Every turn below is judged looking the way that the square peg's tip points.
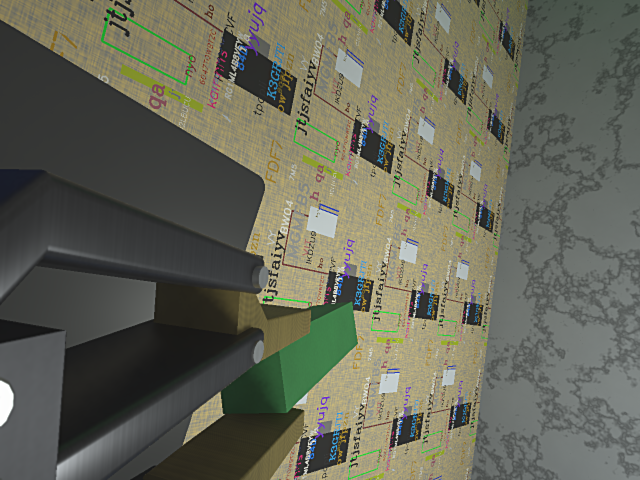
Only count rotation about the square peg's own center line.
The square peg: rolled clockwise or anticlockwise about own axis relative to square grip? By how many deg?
Anticlockwise, 12°
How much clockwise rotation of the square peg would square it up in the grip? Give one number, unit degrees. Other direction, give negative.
12
